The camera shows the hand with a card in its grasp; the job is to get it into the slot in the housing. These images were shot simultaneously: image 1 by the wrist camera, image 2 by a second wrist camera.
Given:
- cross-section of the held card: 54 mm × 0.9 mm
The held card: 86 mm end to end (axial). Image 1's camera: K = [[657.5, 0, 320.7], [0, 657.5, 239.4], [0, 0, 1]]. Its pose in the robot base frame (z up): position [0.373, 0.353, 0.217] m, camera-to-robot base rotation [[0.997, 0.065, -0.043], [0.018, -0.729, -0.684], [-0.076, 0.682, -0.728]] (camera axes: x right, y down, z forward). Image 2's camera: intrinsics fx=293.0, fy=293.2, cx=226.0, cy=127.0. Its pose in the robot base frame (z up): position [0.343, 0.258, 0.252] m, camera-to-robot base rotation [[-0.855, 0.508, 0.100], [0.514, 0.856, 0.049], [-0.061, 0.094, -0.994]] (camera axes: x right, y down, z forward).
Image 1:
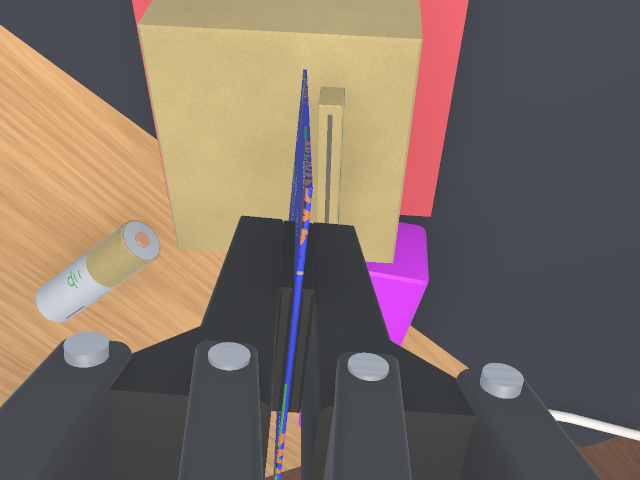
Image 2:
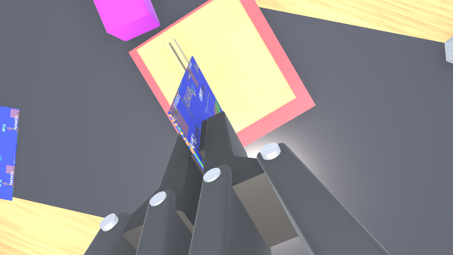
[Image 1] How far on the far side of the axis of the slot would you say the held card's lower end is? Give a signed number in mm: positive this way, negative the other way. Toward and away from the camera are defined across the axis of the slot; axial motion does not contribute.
-17.5

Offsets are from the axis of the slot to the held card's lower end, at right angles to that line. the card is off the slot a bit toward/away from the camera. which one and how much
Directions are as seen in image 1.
toward, 17.5 mm

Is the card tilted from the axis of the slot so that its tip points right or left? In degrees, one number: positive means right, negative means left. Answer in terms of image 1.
-4

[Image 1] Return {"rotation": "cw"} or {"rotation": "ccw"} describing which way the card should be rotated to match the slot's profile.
{"rotation": "ccw"}

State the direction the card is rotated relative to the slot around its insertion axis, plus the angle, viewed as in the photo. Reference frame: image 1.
clockwise, 5°

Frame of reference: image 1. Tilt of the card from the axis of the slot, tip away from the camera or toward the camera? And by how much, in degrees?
19° away
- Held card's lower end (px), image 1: [294, 173]
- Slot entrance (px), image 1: [327, 193]
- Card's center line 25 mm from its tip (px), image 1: [293, 208]
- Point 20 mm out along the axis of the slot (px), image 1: [322, 238]
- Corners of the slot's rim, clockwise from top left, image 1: [327, 117], [332, 118], [327, 256], [323, 255]
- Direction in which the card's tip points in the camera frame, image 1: [-0.03, -0.41, 0.91]
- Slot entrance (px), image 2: [191, 79]
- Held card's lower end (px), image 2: [214, 97]
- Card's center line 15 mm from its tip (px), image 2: [214, 106]
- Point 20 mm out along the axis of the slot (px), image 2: [185, 77]
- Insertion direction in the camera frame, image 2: [0.06, -0.09, 0.99]
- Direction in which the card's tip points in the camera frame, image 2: [-0.03, -0.41, 0.91]
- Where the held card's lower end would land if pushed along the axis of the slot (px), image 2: [217, 97]
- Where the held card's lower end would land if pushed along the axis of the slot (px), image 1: [300, 140]

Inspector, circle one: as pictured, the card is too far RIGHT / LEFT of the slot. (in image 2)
Right

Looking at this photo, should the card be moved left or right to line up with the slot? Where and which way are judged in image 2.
It should be moved left.
